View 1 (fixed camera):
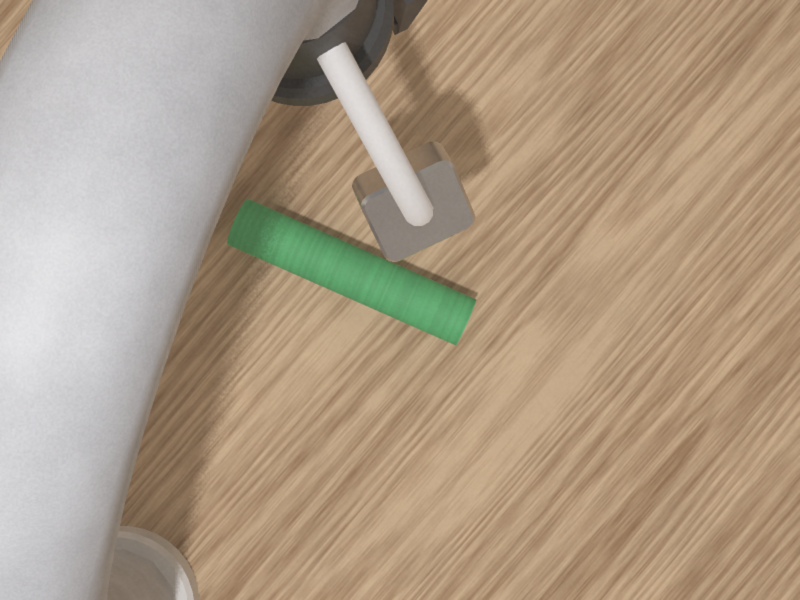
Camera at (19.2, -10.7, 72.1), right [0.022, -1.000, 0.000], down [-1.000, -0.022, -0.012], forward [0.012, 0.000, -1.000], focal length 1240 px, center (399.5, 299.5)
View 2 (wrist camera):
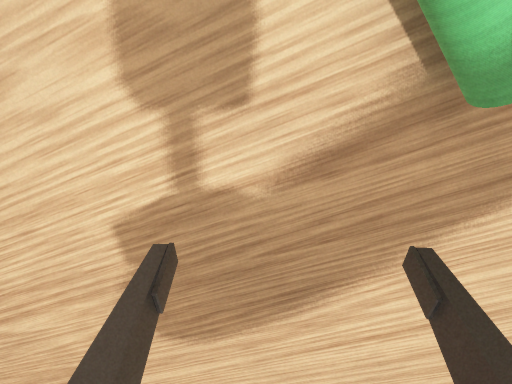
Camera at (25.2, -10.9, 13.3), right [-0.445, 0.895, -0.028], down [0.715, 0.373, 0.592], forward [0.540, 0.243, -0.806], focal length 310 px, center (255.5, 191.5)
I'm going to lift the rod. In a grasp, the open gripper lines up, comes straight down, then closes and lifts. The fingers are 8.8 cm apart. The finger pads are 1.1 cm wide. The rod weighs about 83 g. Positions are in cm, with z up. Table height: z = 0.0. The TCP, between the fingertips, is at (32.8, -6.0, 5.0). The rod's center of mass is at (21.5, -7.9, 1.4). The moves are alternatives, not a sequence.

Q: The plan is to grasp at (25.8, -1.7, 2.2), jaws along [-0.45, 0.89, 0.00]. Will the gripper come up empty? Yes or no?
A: Yes

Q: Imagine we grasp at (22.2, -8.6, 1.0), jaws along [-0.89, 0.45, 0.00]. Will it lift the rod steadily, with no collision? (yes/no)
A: yes

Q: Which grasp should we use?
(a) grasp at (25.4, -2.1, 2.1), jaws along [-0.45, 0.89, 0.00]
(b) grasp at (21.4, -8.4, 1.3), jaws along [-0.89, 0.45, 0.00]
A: (b)

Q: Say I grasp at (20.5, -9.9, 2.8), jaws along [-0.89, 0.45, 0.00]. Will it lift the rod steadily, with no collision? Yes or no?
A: No

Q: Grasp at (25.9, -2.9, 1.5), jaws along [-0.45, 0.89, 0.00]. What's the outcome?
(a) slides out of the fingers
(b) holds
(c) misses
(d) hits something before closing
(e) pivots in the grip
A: a

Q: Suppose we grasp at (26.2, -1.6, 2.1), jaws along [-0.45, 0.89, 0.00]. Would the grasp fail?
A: Yes

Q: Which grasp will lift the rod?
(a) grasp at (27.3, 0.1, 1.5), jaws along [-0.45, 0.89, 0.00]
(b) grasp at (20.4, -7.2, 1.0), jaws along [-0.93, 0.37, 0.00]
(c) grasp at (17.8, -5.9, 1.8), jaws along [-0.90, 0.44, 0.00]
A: (b)

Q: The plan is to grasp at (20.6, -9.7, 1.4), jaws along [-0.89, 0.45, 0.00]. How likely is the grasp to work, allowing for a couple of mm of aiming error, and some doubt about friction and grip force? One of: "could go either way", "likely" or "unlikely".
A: likely
